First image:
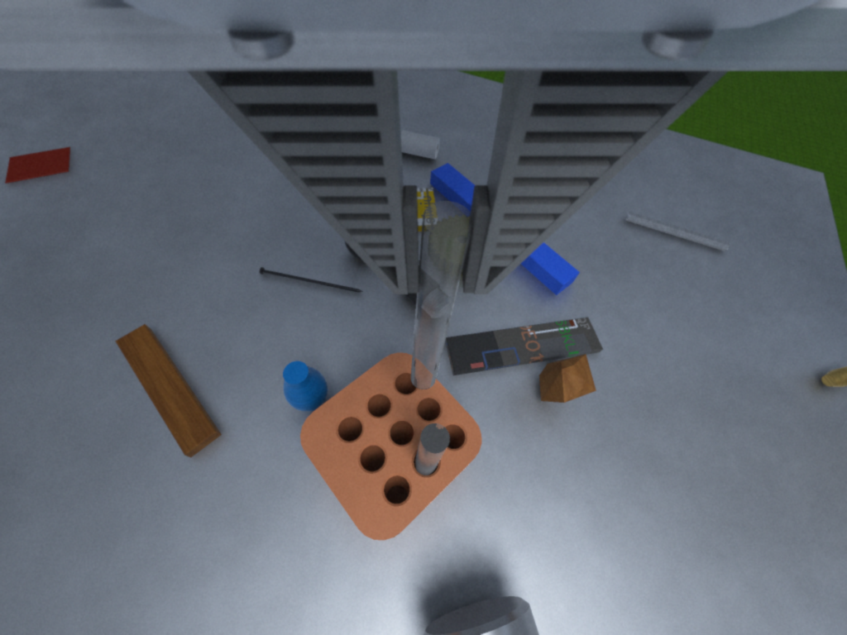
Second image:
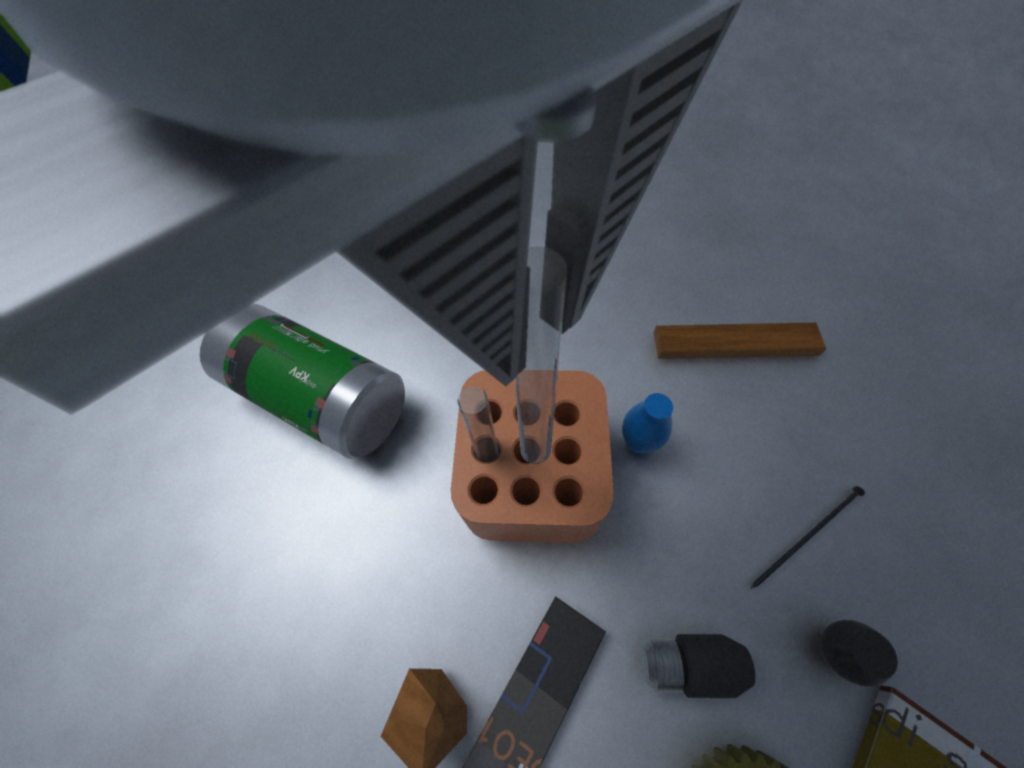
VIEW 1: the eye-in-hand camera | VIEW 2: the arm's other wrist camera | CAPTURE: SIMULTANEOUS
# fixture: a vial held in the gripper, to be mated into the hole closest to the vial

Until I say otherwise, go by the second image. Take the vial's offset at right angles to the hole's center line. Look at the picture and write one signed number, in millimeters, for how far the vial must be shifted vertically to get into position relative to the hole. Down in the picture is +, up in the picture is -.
+3 mm

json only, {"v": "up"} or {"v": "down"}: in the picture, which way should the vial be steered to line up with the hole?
{"v": "down"}

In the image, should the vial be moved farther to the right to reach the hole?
No

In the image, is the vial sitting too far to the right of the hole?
Yes

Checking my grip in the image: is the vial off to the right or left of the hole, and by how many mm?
Right, 4 mm
